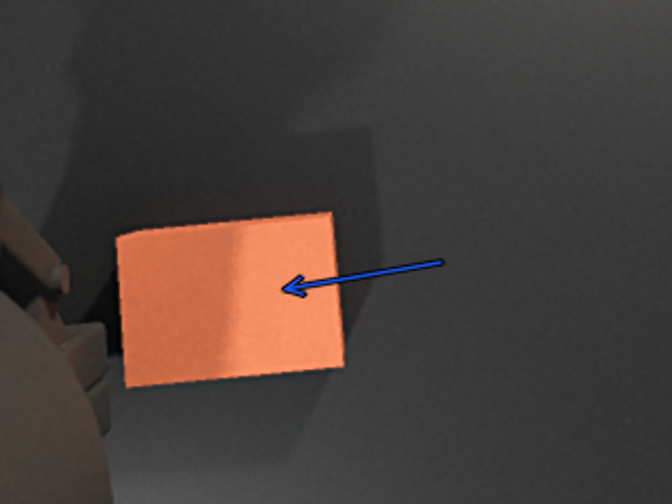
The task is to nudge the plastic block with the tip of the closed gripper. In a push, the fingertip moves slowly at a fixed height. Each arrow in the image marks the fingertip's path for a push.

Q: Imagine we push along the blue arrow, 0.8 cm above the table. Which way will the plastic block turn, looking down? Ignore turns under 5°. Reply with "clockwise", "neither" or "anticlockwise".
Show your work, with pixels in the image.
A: The push goes from [441, 262] to [285, 288].
In the image, it goes mostly left.
The center of mass is at [235, 294].
The push's line passes through the center of mass.
Pushing left, through the center of mass, slides it with almost no turn.
Answer: neither
